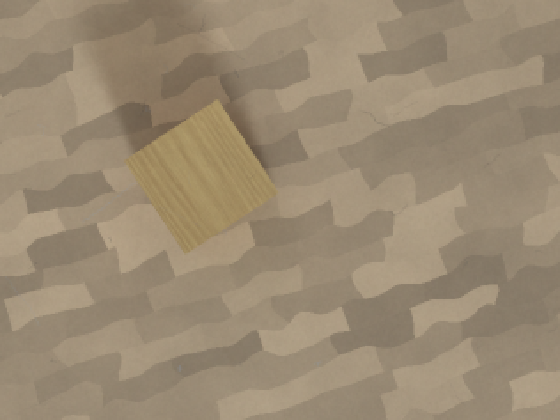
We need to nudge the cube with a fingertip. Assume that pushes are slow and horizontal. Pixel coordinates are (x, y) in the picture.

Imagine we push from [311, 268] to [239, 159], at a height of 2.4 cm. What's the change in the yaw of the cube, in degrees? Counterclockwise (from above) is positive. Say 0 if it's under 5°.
36
